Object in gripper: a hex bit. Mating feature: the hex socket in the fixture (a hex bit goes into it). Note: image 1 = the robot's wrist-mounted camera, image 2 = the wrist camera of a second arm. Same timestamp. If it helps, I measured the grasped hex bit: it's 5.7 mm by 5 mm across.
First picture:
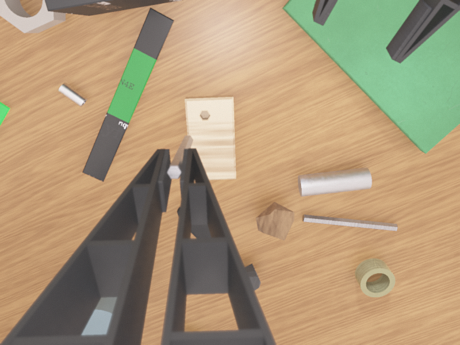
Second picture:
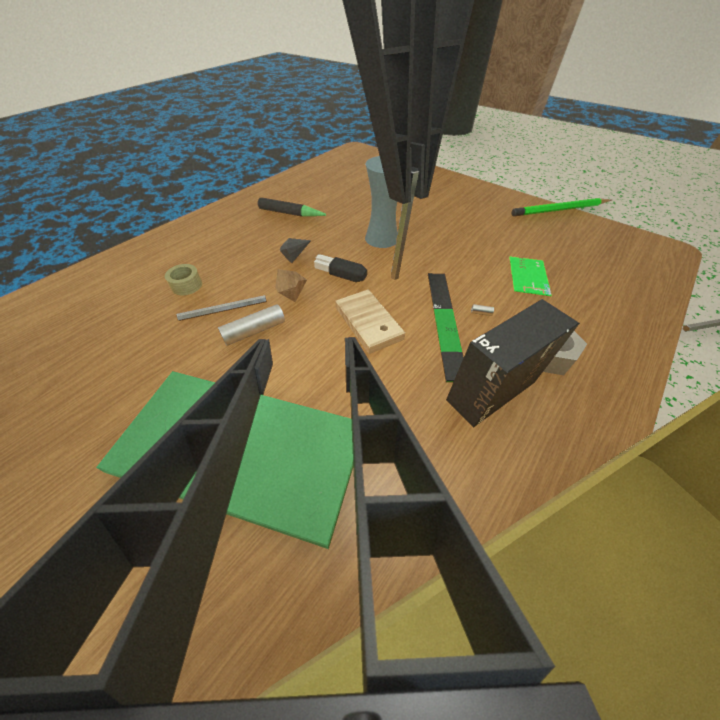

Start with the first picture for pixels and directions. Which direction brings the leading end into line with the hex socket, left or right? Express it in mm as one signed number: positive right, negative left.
7.0
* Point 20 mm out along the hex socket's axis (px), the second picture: (386, 307)
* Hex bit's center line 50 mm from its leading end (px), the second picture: (407, 205)

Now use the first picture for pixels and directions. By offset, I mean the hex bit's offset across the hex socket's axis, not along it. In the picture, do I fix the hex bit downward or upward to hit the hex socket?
Fix it upward in the picture.

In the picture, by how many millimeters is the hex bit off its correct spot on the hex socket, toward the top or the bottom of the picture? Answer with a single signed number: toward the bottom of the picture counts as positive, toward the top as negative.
+4.8 mm
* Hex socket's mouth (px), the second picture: (384, 327)
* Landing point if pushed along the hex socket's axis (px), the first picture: (193, 123)
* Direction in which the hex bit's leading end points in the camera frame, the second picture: [-0.03, 0.54, 0.84]
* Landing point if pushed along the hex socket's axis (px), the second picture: (389, 320)

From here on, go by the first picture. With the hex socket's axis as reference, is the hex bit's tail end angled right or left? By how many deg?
Right, 1°
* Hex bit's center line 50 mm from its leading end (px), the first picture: (179, 161)
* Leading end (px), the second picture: (394, 277)
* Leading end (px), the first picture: (188, 139)
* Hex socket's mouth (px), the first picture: (204, 115)

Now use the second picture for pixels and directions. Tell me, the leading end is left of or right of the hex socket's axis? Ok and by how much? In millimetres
Right, 3.2 mm

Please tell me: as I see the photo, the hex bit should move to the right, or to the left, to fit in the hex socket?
To the left
